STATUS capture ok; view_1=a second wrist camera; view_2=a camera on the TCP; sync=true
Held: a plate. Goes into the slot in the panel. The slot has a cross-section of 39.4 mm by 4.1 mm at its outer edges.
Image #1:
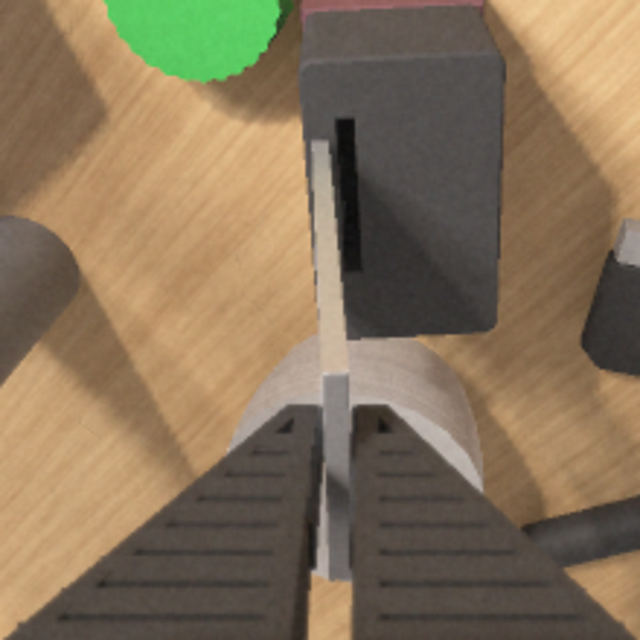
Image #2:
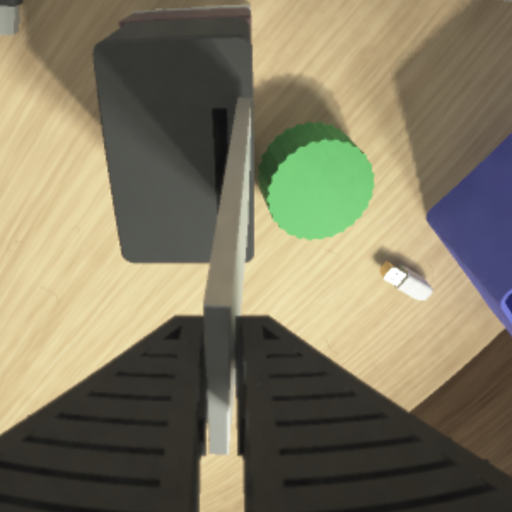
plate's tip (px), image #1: [322, 220]
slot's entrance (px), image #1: [349, 198]
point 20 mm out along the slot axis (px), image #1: [350, 247]
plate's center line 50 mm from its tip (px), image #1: [331, 360]
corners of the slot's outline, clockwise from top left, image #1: [335, 118], [354, 118], [362, 272], [344, 272]
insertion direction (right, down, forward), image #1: [-0.04, -0.44, 0.90]
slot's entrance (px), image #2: [222, 173]
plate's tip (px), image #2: [243, 162]
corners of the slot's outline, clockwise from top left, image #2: [212, 108], [227, 108], [231, 230], [217, 230]
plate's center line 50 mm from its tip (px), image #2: [231, 279]
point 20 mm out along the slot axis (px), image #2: [219, 207]
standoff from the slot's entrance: 2.0 mm
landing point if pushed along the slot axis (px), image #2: [243, 159]
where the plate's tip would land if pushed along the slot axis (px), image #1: [322, 216]
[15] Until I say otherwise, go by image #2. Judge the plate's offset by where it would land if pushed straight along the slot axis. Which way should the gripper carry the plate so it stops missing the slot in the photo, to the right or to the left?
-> It should carry it to the left.
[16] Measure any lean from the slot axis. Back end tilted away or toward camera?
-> away
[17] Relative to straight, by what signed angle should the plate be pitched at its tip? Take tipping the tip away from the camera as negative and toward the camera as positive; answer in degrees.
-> -2°
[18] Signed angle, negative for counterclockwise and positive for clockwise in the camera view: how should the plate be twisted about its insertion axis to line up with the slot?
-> -2°
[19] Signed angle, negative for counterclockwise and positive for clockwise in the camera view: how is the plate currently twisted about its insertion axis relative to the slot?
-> 2°
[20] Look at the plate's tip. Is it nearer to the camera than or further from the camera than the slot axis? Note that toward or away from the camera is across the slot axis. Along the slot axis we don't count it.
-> nearer
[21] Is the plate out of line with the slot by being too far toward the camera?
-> Yes
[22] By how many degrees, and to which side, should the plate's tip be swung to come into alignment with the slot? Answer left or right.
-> 3 degrees, left
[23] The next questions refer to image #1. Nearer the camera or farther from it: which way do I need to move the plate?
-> Nearer the camera.
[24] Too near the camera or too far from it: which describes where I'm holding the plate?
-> Too far from it.
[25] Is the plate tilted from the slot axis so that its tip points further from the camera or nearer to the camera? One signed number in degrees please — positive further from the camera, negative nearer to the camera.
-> 2
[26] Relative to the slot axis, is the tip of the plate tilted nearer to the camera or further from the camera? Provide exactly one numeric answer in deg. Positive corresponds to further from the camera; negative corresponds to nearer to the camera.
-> 2
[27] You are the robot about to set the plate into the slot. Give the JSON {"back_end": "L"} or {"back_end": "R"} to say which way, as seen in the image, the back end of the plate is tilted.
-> {"back_end": "R"}
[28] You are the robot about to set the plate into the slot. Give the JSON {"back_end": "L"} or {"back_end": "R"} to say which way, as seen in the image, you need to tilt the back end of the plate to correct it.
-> {"back_end": "L"}
